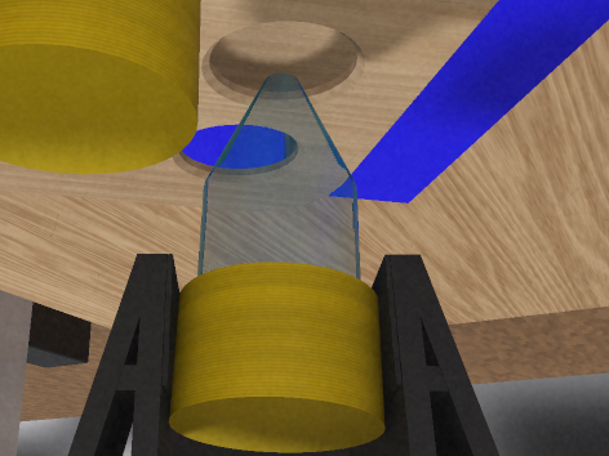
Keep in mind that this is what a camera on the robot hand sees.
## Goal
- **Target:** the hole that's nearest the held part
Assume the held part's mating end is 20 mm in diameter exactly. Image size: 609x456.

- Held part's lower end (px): (281, 83)
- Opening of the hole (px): (283, 69)
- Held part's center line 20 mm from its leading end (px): (279, 205)
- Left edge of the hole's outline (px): (209, 71)
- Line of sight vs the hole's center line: 58 degrees
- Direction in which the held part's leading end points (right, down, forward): [0.04, -0.86, 0.52]
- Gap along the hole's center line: 2 mm
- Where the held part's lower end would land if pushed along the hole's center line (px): (281, 69)
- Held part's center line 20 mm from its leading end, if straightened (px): (284, 214)

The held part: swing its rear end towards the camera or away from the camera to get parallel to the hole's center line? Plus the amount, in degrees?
7 degrees away

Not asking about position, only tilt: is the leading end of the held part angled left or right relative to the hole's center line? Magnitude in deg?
2 degrees right

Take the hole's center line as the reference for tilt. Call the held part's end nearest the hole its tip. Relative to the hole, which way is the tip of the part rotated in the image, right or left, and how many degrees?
Right, 2 degrees

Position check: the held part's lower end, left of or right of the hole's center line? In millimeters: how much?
0 mm

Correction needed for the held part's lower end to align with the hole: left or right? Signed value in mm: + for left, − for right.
0

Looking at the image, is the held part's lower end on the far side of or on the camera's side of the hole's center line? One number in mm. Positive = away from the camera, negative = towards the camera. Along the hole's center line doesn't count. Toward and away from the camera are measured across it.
0
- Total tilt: 7 degrees
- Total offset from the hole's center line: 0 mm
